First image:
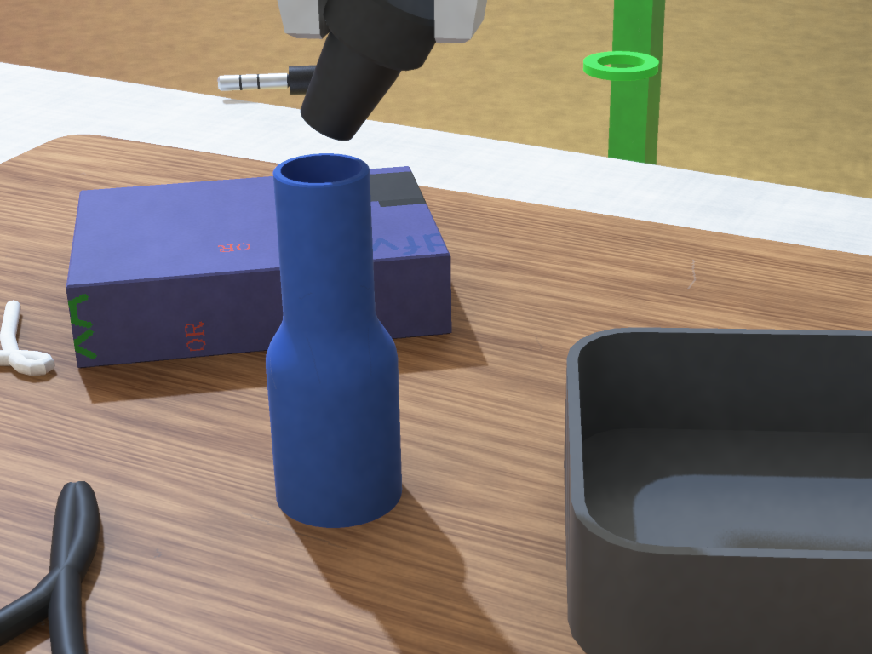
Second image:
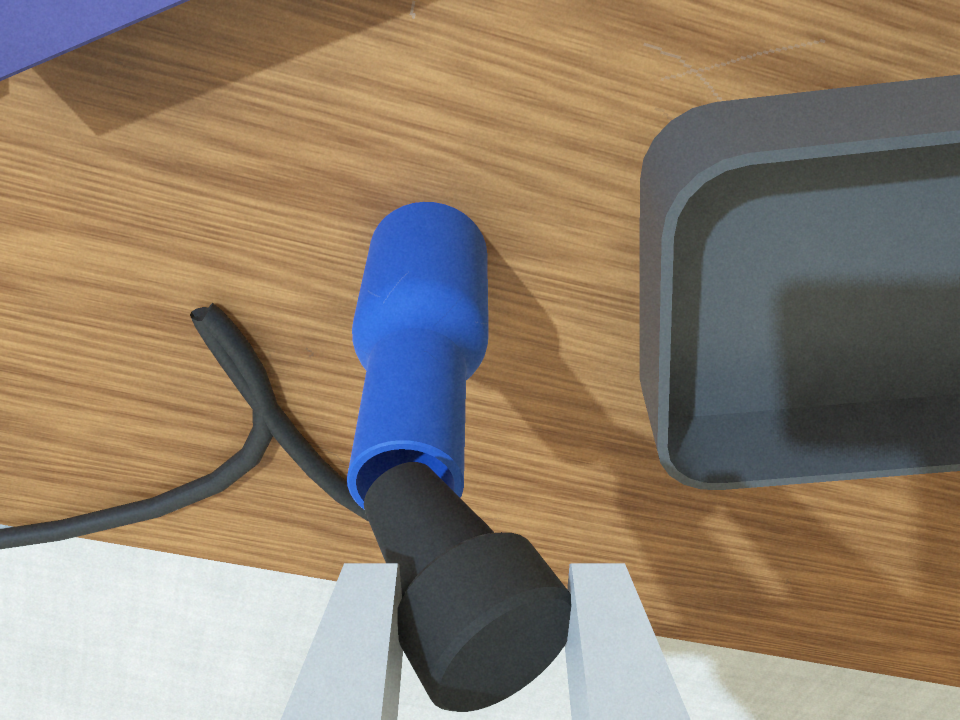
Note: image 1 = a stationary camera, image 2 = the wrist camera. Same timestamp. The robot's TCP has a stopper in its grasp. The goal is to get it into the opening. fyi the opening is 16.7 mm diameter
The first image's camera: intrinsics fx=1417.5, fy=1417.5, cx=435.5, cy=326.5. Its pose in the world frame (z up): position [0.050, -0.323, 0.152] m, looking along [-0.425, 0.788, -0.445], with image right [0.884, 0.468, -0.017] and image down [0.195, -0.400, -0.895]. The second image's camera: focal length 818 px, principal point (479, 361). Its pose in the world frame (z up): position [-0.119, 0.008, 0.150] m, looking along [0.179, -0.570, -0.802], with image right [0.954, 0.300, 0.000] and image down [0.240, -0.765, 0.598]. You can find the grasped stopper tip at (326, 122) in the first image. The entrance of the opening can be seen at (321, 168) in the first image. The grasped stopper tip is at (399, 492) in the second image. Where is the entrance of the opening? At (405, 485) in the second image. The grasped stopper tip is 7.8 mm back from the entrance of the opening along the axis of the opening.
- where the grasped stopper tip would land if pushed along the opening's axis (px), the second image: (403, 458)
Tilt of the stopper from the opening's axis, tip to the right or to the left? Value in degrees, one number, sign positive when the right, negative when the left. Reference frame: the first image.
-28
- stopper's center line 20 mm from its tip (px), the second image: (461, 585)
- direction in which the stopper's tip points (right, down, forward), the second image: [-0.50, -0.54, 0.68]
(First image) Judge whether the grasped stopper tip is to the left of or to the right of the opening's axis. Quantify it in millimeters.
1.7 mm right
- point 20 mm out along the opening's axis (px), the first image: (315, 73)
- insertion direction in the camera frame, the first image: [0.02, 0.90, 0.45]
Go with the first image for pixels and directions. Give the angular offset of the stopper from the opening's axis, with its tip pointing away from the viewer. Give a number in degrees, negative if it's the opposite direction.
11
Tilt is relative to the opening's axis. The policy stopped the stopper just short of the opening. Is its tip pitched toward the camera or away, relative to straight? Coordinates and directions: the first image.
Its tip is pitched away from the camera.
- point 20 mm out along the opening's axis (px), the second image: (395, 581)
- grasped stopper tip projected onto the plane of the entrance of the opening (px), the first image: (328, 158)
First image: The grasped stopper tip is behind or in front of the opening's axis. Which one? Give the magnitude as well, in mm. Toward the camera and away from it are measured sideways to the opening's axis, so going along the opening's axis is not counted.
6.1 mm behind
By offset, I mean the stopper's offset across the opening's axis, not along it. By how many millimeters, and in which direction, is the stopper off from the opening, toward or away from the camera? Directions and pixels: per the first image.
6.1 mm away from the camera
